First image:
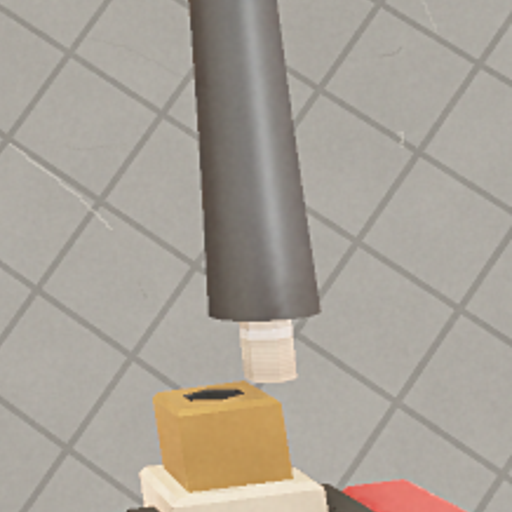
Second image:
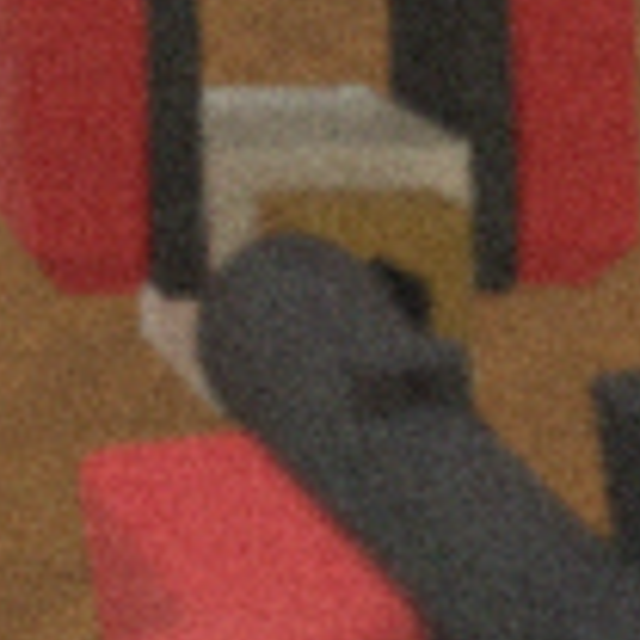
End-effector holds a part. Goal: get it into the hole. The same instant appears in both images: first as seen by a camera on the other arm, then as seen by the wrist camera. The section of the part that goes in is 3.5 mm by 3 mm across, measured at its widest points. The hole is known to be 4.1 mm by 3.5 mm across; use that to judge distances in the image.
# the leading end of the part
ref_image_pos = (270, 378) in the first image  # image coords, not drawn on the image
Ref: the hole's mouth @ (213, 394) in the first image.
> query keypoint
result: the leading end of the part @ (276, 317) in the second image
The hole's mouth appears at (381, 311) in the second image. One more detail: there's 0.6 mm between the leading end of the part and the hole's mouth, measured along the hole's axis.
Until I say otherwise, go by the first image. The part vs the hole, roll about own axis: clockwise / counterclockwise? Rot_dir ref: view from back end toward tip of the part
counterclockwise
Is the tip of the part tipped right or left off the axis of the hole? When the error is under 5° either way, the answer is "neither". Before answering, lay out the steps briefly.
Tip at (270, 378)
20 mm back along its center line: (242, 97)
If it were straight, that would be at (226, 99)
The difference has a component of 16.0 px right
At about 14.94 px/mm, that's 16.0 / 14.94 = 1.1 mm
Its back end leans asin(1.1 / 20) = 3° that way, so its tip points left
Answer: neither
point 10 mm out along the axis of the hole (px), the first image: (191, 255)
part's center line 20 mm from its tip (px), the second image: (371, 432)
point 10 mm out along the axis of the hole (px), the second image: (448, 364)
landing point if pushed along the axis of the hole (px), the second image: (273, 314)
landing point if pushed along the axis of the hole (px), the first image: (271, 386)
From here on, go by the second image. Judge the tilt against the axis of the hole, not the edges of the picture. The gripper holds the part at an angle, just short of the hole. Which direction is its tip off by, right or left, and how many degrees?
Right, 3 degrees
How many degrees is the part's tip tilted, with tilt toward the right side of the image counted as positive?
3°
